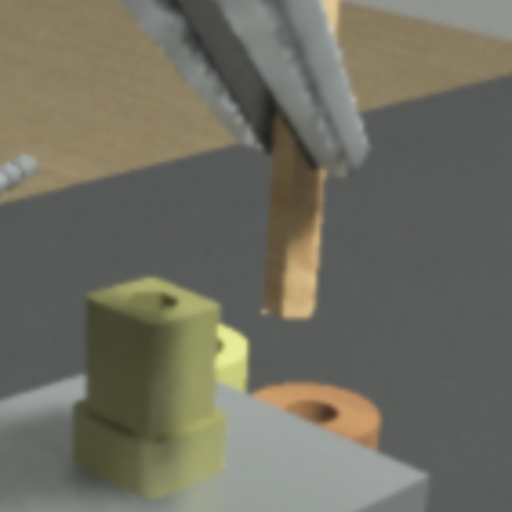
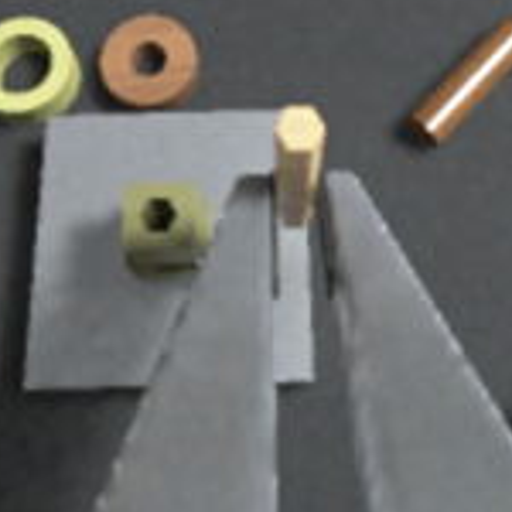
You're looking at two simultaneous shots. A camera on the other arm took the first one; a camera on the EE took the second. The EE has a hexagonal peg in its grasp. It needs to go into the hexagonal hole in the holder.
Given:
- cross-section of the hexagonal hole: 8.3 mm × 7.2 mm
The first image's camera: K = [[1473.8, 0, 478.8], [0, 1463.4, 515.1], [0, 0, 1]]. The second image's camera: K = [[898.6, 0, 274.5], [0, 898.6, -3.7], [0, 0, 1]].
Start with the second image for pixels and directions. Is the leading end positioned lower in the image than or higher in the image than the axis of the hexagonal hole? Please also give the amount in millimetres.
1 mm lower
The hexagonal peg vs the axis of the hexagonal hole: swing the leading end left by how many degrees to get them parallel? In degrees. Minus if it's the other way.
0.0
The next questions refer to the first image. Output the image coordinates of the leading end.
x=288, y=310
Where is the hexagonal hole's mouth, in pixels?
x=153, y=300
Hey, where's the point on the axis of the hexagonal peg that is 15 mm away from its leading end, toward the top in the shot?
x=295, y=205
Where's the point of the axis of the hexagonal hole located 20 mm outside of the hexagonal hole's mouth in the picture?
x=156, y=170
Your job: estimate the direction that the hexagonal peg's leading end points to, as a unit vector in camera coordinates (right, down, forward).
[-0.13, 0.87, 0.47]
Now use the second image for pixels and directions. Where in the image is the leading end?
x=293, y=213
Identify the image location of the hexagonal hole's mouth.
x=158, y=215
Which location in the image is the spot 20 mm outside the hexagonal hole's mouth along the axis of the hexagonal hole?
x=145, y=192
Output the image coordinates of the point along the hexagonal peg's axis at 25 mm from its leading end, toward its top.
x=295, y=182
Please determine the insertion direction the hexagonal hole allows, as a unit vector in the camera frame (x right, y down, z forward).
[0.00, 0.43, 0.90]
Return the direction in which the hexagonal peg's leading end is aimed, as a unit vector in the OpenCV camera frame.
[0.00, 0.43, 0.90]
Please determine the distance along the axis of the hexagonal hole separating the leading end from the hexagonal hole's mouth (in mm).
8
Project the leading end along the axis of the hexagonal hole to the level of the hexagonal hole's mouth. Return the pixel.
x=292, y=221
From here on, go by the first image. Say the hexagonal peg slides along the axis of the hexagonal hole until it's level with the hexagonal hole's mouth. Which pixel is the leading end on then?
x=284, y=364
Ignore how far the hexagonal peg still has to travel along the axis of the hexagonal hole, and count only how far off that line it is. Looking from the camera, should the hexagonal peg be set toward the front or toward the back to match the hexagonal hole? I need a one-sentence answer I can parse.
It should be set toward the back.
